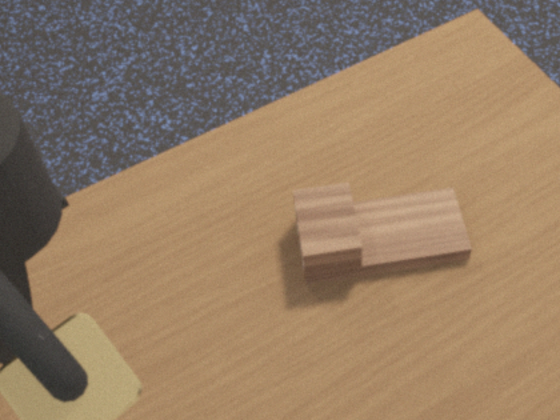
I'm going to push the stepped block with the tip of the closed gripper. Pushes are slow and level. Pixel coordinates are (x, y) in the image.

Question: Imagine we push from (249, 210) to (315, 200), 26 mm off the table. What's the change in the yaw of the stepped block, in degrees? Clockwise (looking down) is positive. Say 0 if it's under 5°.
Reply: 14
